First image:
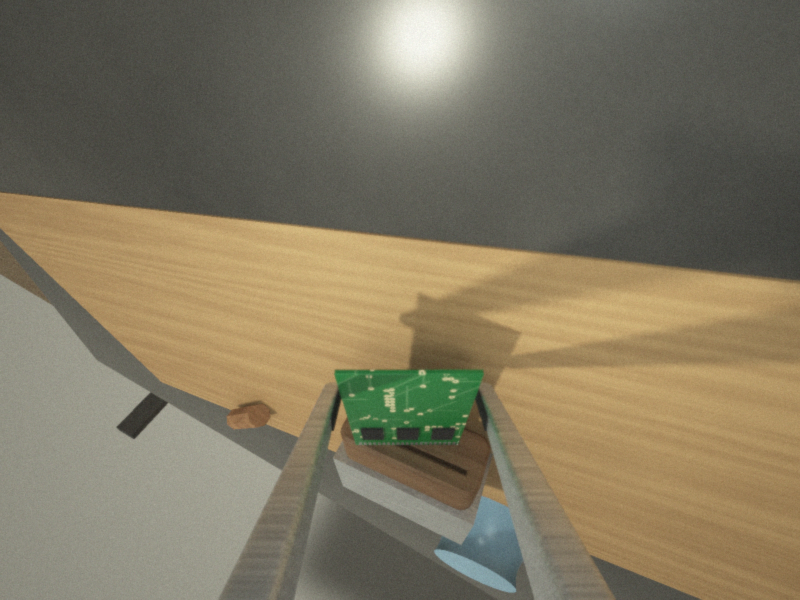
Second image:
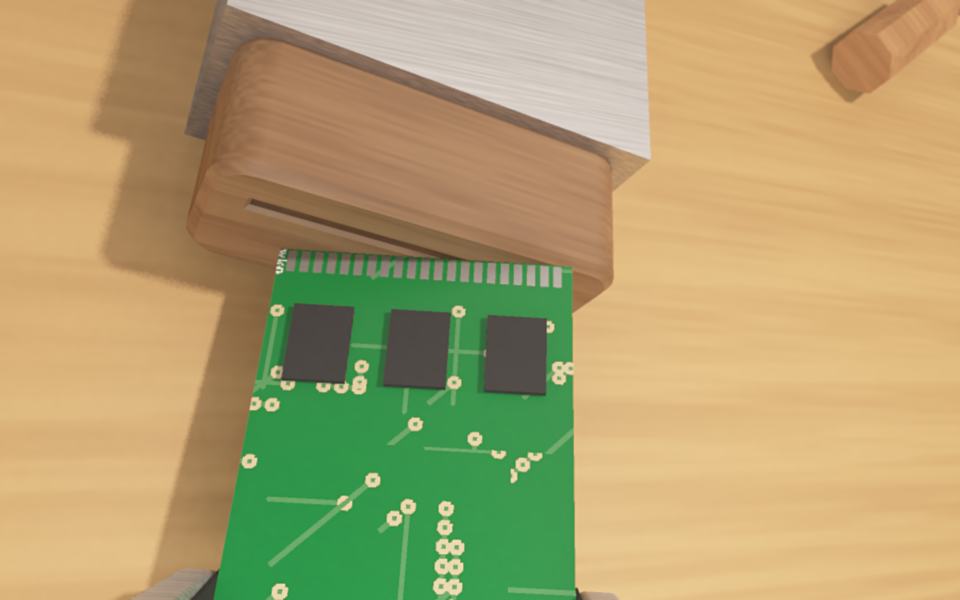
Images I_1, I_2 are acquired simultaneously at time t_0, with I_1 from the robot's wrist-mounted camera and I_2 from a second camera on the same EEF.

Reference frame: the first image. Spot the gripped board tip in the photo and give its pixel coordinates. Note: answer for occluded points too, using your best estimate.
[406, 443]
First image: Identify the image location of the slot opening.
[416, 450]
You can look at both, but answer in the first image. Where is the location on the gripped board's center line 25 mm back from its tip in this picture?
[407, 422]
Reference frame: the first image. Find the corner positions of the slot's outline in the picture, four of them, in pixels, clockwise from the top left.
[371, 427], [467, 469], [465, 474], [369, 431]
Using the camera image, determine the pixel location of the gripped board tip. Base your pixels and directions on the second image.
[427, 259]
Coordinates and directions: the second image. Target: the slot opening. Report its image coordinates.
[399, 246]
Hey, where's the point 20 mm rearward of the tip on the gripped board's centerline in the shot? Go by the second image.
[416, 378]
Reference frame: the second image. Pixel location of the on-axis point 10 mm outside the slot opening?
[392, 306]
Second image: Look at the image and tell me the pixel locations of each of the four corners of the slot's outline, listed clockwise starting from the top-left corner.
[252, 200], [533, 281], [526, 286], [248, 208]
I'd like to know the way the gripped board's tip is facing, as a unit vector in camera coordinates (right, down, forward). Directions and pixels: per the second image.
[0.04, -0.86, 0.51]
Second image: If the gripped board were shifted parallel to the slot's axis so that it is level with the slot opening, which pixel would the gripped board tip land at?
[427, 257]
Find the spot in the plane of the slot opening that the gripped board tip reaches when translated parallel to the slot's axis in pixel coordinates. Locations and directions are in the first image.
[406, 443]
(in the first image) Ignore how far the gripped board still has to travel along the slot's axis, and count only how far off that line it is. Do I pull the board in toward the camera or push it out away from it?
Pull it in toward the camera, 2.6 mm.
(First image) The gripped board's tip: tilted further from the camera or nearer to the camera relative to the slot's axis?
Further
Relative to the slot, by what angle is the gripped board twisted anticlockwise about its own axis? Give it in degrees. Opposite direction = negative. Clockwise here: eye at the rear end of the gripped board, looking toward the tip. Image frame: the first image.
24
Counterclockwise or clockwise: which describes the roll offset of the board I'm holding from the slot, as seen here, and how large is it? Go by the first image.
Counterclockwise, 24°.
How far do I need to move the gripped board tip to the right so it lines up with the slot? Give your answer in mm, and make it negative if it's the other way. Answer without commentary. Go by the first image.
4.4
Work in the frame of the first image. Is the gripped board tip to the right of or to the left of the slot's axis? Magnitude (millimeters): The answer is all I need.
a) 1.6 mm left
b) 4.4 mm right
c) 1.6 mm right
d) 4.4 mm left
d
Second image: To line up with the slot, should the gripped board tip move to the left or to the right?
Left
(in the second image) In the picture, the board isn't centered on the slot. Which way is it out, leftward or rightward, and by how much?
Rightward, 4.3 mm
